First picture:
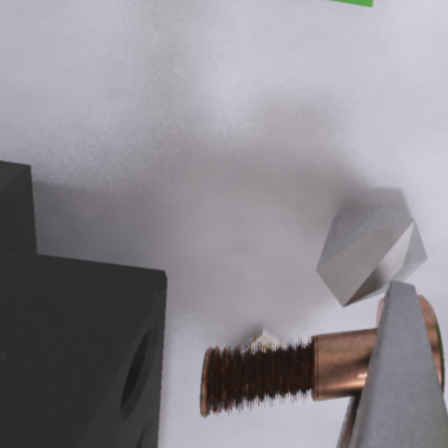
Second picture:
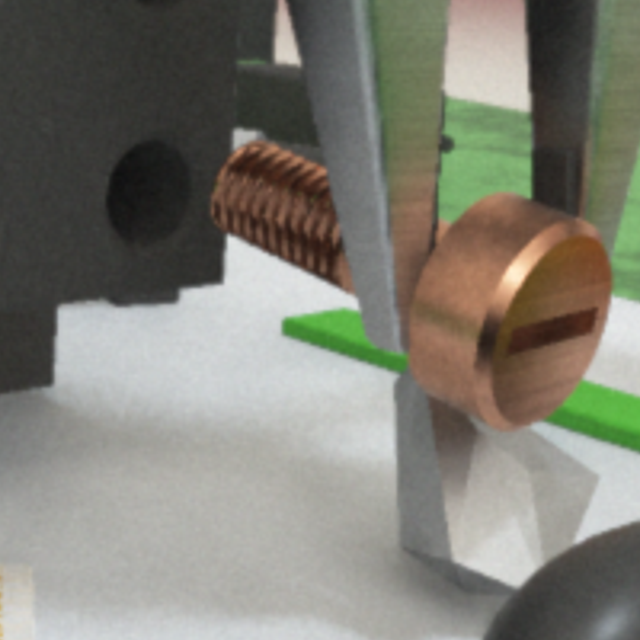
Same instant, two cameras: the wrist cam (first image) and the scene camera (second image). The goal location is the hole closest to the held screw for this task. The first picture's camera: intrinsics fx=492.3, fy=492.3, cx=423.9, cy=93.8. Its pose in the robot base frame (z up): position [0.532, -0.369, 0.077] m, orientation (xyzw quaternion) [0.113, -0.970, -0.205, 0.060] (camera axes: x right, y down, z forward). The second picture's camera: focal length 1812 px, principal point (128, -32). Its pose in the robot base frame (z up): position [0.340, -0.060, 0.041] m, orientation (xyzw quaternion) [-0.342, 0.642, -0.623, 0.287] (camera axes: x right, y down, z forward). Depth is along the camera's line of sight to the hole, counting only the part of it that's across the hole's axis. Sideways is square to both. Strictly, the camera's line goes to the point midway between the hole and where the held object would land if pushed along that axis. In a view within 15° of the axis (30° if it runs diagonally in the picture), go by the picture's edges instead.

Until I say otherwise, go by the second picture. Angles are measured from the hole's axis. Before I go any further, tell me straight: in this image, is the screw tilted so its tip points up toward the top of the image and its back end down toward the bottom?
Yes

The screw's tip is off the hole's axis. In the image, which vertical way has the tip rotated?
Up
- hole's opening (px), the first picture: (140, 369)
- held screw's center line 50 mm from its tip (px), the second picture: (505, 308)

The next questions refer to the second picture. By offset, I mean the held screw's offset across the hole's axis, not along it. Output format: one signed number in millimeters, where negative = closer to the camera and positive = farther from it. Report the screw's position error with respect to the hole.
2.7

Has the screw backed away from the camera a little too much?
Yes
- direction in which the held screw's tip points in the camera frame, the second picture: [-0.67, -0.25, 0.70]
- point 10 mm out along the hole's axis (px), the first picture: (182, 373)
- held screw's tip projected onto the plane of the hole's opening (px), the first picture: (133, 374)
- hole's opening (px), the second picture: (156, 195)
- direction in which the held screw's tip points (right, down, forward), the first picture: [-0.96, -0.02, -0.27]
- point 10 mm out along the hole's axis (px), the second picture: (195, 206)
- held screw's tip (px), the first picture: (204, 381)
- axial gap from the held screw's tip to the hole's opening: 16.7 mm
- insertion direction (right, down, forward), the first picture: [-0.97, -0.19, -0.16]

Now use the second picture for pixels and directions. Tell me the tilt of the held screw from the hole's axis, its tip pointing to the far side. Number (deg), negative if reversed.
-9

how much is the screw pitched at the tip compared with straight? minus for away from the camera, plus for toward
+9°
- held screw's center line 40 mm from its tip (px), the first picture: (366, 360)
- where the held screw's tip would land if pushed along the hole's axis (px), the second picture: (177, 168)
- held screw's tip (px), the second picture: (243, 186)

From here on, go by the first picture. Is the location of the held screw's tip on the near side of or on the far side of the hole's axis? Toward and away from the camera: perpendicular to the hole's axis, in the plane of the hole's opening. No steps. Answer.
near side

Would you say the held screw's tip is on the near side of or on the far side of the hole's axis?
near side
